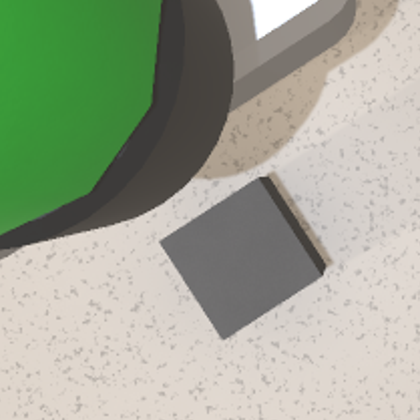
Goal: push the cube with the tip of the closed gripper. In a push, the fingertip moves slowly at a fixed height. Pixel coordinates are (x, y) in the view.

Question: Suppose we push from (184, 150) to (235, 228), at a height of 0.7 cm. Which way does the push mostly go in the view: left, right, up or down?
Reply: down

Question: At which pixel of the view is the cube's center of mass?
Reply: (247, 254)

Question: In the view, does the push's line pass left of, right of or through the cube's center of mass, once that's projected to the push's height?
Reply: Through it

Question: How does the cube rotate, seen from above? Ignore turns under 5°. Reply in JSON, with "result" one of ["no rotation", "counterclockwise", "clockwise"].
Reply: {"result": "no rotation"}
